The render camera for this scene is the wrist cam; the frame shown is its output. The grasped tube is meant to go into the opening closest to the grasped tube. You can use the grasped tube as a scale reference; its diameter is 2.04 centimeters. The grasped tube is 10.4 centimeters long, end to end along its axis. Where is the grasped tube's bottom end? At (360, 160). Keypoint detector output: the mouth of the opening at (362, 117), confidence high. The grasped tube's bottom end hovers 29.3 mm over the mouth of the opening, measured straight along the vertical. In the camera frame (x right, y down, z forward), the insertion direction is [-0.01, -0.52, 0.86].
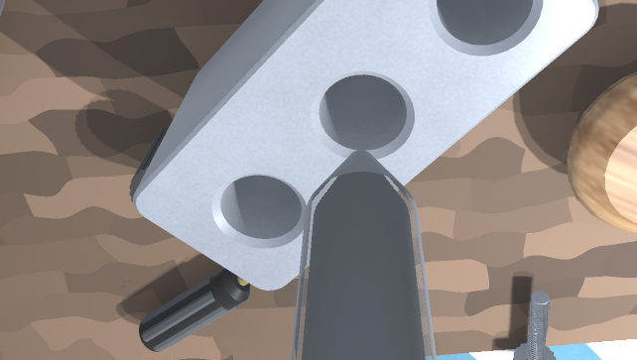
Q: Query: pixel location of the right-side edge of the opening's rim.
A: (406, 119)
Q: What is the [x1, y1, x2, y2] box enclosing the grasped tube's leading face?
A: [348, 149, 373, 170]
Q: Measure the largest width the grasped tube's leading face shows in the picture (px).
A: 25 px
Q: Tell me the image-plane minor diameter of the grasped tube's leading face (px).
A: 20 px
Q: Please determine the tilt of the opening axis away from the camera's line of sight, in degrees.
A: 31°
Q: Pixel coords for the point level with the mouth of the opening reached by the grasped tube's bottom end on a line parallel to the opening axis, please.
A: (364, 91)
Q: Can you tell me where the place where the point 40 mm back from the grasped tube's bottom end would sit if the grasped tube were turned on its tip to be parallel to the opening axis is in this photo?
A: (354, 307)
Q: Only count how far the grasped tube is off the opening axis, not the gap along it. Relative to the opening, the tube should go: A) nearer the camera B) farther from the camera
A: B
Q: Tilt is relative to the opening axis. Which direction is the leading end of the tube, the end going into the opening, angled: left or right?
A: left
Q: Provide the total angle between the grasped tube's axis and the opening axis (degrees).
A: 2°
